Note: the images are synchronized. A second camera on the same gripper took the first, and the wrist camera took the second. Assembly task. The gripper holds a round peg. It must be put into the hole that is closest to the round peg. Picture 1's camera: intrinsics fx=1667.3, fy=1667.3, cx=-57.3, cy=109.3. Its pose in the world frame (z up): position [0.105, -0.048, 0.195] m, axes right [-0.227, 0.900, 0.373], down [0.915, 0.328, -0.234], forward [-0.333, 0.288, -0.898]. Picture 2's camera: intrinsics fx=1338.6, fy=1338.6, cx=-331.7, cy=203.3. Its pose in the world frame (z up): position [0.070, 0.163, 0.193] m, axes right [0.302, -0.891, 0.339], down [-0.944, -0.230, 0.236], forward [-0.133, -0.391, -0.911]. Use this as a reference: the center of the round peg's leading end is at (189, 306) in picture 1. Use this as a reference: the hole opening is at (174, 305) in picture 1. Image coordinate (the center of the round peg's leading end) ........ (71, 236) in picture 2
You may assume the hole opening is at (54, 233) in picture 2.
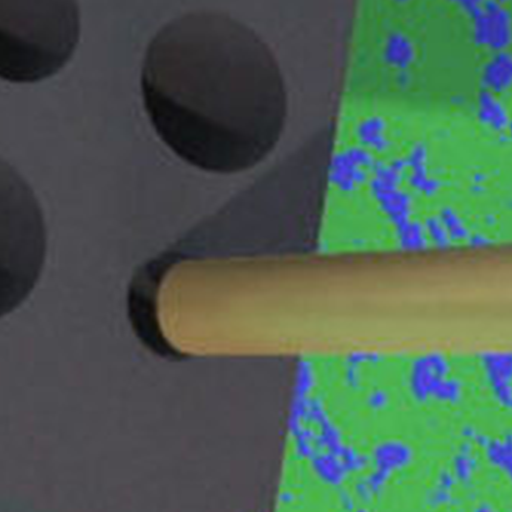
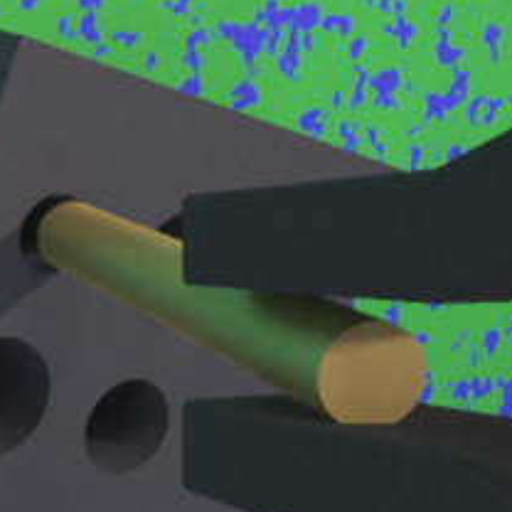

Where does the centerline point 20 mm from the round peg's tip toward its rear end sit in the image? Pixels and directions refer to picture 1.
(337, 302)
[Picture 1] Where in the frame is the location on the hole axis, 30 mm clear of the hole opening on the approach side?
(332, 264)
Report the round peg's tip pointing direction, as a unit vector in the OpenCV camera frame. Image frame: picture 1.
[-0.62, 0.11, 0.78]
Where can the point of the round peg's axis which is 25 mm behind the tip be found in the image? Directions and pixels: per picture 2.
(142, 269)
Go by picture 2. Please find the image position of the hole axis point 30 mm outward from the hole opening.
(197, 294)
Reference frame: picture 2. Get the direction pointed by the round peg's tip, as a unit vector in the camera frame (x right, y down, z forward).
[-0.06, -0.14, 0.99]
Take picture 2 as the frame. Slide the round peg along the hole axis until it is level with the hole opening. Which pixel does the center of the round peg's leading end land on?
(56, 229)
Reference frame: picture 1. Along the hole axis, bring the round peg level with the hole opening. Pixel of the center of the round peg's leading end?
(172, 311)
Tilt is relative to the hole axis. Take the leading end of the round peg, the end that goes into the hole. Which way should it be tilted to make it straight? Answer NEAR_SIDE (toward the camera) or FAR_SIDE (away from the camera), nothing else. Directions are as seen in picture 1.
FAR_SIDE
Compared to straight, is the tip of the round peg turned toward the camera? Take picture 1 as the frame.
Yes
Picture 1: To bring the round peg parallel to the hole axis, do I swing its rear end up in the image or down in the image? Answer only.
up
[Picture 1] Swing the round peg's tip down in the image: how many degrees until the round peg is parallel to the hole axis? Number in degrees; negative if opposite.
+9.2
